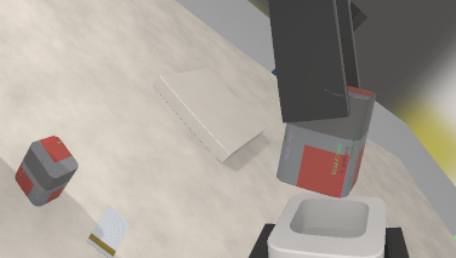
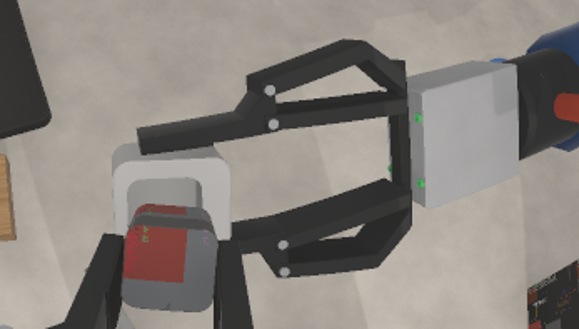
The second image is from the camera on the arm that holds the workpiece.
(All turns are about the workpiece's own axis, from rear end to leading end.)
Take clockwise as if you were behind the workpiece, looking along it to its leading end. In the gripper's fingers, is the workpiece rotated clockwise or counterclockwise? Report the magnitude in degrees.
clockwise, 2.2 degrees
